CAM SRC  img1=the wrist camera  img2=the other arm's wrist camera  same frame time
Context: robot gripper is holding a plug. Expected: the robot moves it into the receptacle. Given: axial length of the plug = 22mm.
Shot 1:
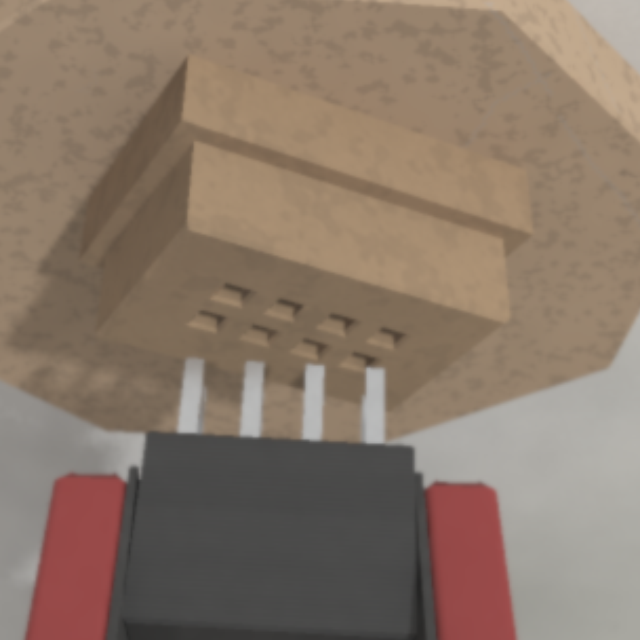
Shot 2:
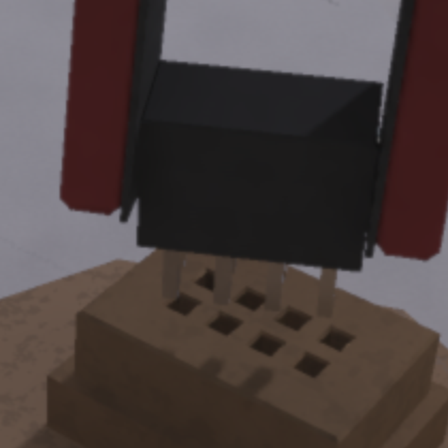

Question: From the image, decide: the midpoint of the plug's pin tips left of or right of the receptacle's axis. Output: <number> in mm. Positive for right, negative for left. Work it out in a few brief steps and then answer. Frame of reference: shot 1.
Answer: Leading end at [284, 381], receptacle at [299, 330]
Gap along the axis ≈ 4.6 mm
Pushed straight in, it lands at [285, 333]
Its miss has a component of 13.4 px left
Scale that way ≈ 11.28 px/mm
Offset = 13.4 / 11.28 = 1.2 mm
So: -1.2
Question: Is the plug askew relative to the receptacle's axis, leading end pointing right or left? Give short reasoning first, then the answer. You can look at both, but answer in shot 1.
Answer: Leading end at [284, 381]
20 mm back along its center line: [270, 625]
If it were straight, that would be at [277, 625]
The difference has a component of 7.1 px left
At about 13.14 px/mm, that's 7.1 / 13.14 = 0.5 mm
Its rear end leans asin(0.5 / 20) = 1° that way, so its leading end points right
So: right
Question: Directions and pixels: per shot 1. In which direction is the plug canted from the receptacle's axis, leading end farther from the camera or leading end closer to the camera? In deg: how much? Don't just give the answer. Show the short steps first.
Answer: If it were straight, the plug would be seen about 63° from end-on
It's seen about 64° from end-on
Its rear end leans 64 - 63 = 1° farther from the camera, so its leading end points closer to the camera
So: closer, 1°
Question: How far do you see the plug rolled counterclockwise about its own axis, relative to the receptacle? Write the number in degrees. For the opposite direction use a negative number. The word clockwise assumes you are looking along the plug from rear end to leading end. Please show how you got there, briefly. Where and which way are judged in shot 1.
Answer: Across its leading end, its midline runs from [187, 375] to [381, 386]
Matched to the receptacle, that would run from [195, 356] to [369, 404]
So it's rolled about 26° counterclockwise
So: 26
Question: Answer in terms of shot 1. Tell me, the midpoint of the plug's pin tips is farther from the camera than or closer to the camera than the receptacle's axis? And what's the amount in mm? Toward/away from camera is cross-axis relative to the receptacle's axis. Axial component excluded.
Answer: farther, 0.6 mm
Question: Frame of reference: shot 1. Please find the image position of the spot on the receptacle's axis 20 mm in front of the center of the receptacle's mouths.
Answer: [294, 561]
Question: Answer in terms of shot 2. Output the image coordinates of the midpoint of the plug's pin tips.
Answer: [250, 287]
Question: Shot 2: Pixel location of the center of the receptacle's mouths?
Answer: [258, 320]
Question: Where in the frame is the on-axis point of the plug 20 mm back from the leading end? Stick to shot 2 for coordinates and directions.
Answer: [262, 117]
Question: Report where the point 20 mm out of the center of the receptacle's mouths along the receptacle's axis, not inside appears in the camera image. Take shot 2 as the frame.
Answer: [277, 156]
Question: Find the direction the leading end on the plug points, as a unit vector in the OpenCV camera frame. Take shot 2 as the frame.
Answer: [-0.01, 0.79, 0.61]
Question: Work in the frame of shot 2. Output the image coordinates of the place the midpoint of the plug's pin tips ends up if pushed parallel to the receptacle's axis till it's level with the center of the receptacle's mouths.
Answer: [246, 322]
